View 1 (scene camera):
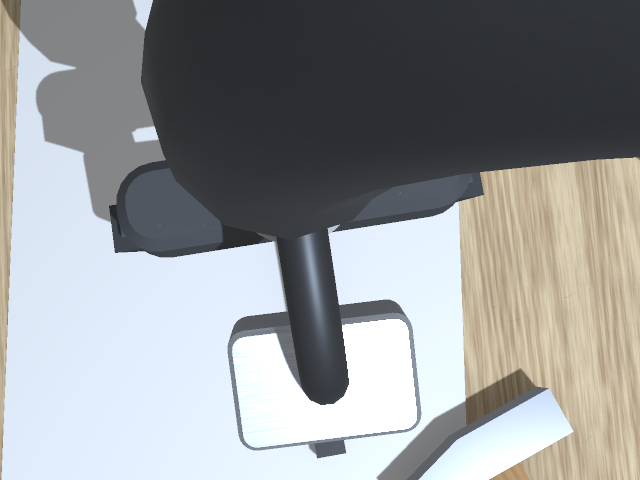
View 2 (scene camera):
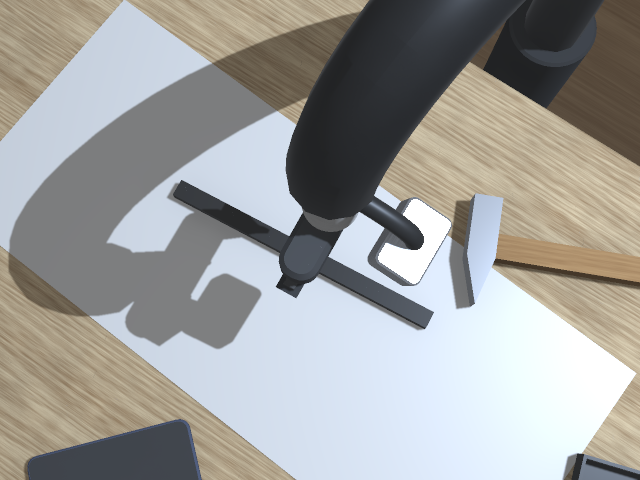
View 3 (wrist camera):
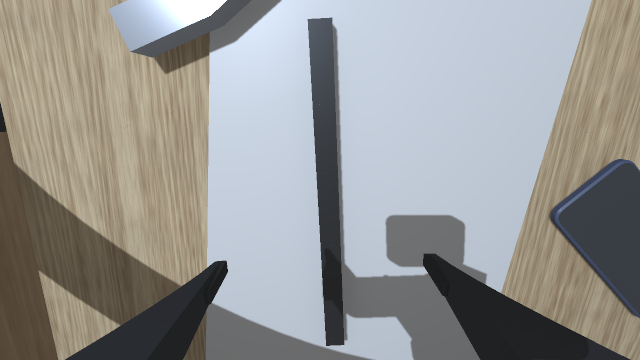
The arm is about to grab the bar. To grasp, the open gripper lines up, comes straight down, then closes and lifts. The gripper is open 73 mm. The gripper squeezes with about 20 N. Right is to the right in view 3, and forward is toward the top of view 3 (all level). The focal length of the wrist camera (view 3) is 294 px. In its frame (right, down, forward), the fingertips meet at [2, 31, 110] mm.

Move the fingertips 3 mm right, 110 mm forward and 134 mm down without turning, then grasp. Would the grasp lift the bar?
Yes.

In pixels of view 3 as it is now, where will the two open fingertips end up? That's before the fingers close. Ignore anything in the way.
[275, 28] and [377, 24]
